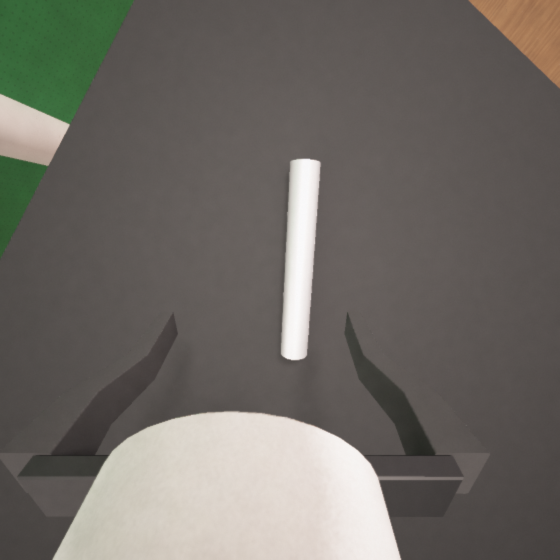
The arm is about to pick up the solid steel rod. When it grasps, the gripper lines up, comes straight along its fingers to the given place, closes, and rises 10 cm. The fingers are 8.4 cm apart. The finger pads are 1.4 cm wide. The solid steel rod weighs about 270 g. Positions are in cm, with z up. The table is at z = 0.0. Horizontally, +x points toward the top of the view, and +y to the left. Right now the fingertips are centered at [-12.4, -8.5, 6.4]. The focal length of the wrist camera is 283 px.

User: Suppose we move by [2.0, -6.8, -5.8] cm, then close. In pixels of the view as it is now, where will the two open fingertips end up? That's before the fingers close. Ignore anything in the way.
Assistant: [304, 263] and [428, 263]

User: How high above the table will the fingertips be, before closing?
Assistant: 0.6 cm

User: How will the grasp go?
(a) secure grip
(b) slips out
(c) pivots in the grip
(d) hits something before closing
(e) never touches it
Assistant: d
